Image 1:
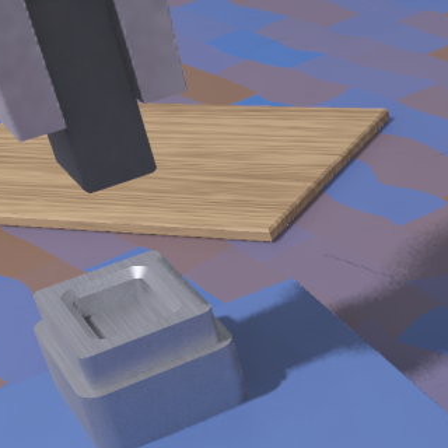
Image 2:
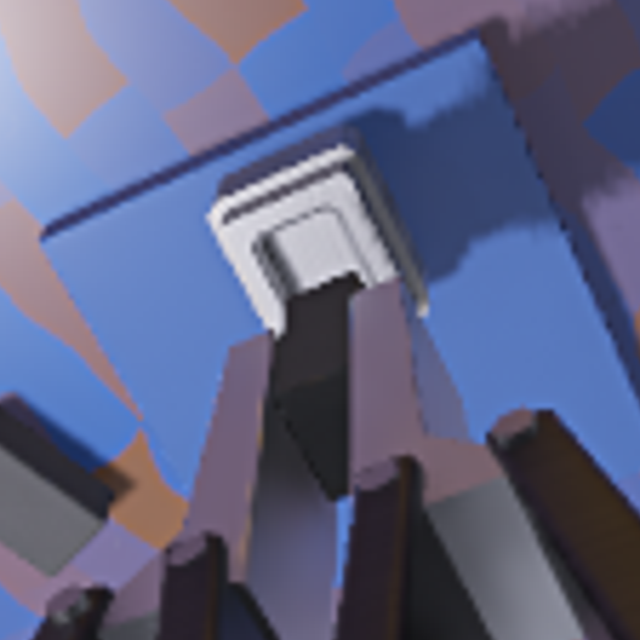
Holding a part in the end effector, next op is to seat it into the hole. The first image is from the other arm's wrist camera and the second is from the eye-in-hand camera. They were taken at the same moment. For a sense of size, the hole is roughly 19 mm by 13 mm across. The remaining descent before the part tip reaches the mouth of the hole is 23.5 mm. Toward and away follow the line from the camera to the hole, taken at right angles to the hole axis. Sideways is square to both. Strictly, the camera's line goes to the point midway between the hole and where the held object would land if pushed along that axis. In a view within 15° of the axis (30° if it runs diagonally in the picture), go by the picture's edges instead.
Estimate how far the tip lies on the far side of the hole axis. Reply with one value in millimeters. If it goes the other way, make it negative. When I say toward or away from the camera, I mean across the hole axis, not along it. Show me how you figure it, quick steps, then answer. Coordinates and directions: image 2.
Image 2: tip at (345, 333), hole at (320, 277)
Image 1: tip at (106, 166), hole at (120, 300)
Let g be the gap along the axis, d the offset away from image 2's camera, and s the offset to the right in image 2
s ≈ 4.3 mm
In image 2 it looks 7.9 mm out along the axis: 0.41 g + 0.91 d - 0.02 s = 7.9
In image 1 it looks 21.2 mm out along the axis: 0.89 g - 0.42 d - 0.14 s = 21.2
Solving: g = 23.6 mm, d = -1.9 mm
=> -1.9
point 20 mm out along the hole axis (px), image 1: (84, 195)
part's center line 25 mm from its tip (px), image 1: (57, 13)
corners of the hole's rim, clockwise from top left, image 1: (67, 293), (138, 268), (174, 308), (100, 336)
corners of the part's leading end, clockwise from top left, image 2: (286, 299), (354, 270), (403, 365), (336, 393)
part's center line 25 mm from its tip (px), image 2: (342, 418)
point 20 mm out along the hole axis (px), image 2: (316, 333)
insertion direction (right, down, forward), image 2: [0.03, -0.44, 0.90]
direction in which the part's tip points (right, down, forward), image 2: [0.03, -0.44, 0.90]
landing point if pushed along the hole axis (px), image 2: (347, 267)
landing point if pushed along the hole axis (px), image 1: (146, 291)
